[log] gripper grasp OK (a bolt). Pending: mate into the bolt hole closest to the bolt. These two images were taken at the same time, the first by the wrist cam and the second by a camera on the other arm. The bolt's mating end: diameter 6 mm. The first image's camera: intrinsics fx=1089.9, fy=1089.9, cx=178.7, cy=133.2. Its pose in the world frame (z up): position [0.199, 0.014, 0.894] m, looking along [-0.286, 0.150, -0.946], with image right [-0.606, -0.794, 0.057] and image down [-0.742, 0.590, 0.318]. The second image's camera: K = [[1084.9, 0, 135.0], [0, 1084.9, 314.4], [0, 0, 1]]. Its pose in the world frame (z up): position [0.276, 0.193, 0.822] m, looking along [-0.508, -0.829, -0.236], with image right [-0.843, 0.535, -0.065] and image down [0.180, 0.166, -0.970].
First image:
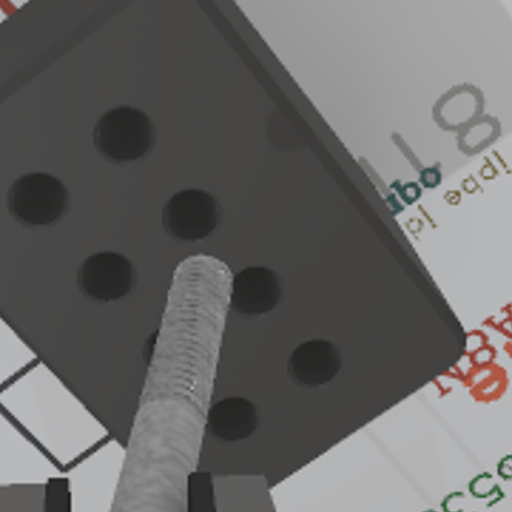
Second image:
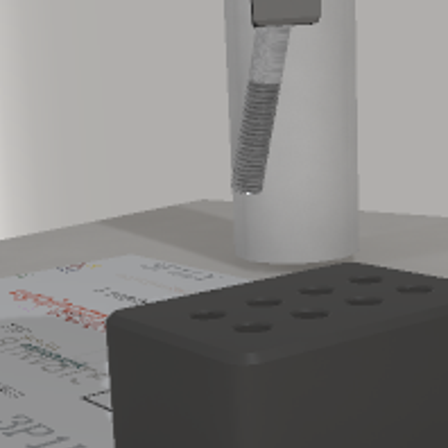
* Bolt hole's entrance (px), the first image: (192, 216)
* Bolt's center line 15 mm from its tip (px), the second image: (259, 108)

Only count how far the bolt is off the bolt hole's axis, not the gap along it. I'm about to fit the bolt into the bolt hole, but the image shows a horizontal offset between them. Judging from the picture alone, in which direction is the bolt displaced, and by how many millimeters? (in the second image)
Left, 2.4 mm.
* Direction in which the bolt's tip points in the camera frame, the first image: [0.16, -0.49, 0.86]
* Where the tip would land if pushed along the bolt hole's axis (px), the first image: (189, 197)
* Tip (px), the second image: (246, 188)
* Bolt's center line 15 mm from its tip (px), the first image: (179, 381)
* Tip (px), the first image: (204, 277)
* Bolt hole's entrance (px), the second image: (263, 302)

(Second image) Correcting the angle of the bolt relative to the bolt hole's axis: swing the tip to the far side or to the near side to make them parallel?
Near side

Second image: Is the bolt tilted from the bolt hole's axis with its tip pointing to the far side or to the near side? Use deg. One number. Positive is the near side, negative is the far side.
-12.7

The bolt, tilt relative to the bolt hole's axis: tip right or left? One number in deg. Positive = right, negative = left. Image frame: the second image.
-11.3

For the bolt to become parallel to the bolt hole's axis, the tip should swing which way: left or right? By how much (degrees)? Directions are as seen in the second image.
11.3° right
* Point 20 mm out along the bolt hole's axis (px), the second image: (259, 195)
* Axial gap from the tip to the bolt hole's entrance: 21.3 mm
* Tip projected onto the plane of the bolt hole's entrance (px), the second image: (250, 303)

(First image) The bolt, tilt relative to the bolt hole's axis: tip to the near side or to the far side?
Near side

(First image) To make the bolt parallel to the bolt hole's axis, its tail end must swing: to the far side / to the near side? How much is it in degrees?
9.2° to the near side

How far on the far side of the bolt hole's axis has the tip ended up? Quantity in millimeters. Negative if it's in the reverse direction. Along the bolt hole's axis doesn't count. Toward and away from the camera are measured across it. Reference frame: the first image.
-2.5

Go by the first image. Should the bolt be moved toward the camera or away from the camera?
away from the camera
